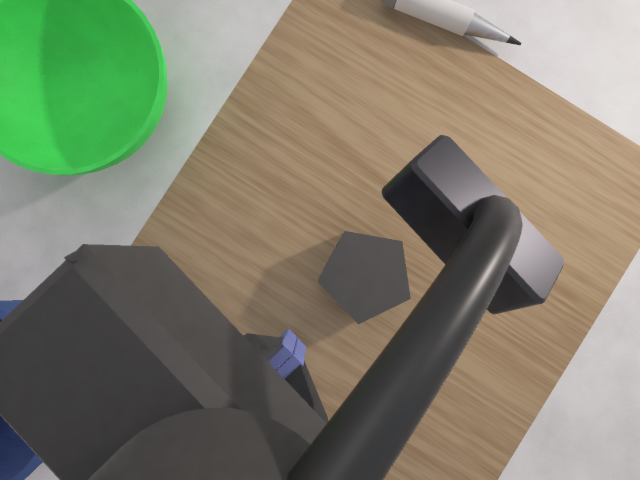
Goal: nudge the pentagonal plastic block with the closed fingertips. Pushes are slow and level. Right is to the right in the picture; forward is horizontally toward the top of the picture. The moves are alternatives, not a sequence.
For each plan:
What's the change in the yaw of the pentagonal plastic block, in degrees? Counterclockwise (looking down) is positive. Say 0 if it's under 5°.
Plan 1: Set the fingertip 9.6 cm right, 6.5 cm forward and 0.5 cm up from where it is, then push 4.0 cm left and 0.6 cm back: 35
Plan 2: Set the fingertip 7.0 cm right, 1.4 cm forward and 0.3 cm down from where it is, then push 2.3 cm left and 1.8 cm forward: -22
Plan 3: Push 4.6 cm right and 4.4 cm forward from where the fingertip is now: 0
